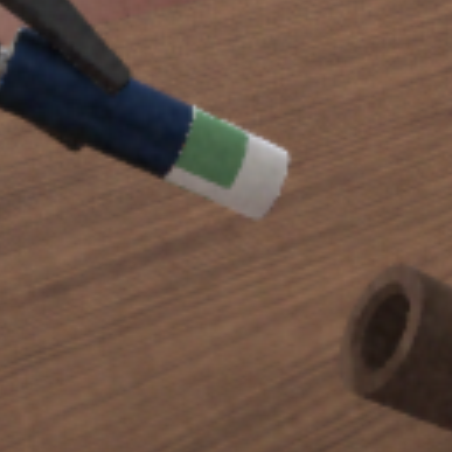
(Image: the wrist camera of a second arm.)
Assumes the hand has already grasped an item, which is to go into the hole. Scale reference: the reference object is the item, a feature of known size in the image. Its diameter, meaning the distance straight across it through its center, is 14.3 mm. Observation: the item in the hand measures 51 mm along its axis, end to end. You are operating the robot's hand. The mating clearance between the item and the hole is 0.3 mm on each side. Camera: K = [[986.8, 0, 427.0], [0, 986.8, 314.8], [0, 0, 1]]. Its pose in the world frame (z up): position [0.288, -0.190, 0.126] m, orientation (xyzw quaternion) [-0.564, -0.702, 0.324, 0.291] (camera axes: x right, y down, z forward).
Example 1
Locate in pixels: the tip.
(271, 185)

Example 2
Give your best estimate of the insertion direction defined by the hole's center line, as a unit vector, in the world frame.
[-0.34, 0.75, -0.56]

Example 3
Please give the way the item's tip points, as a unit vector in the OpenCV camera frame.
[0.81, 0.34, 0.49]

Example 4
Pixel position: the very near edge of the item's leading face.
(282, 189)

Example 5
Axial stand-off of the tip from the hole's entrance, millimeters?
21 mm

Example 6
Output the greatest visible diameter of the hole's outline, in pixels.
83 px

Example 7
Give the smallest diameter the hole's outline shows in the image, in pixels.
40 px

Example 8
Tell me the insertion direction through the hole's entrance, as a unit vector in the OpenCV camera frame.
[0.78, 0.35, 0.51]

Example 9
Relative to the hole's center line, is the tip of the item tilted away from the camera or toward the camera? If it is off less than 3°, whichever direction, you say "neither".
neither

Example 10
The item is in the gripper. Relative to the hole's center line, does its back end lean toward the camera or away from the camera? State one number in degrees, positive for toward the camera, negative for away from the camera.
-2

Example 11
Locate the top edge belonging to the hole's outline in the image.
(396, 290)

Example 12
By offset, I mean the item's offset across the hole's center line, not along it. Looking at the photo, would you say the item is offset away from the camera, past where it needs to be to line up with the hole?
Yes

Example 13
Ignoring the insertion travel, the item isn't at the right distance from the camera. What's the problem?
It's too far from the camera.

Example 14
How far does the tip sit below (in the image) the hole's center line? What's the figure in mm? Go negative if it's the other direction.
-16

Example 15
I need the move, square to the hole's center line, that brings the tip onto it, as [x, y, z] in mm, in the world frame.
[26.8, 10.2, -2.4]

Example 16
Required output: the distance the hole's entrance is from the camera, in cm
17.8 cm

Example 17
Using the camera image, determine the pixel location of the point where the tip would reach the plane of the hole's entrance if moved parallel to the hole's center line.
(360, 229)

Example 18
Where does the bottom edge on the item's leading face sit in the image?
(256, 220)
